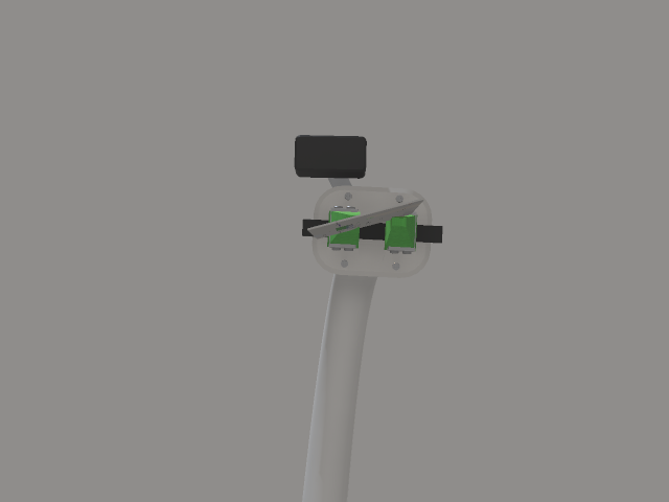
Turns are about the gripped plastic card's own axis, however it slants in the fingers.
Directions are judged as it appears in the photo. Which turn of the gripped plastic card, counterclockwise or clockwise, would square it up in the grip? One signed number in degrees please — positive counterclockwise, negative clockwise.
-18

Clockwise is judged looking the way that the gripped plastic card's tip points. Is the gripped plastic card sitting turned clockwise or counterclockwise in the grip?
clockwise
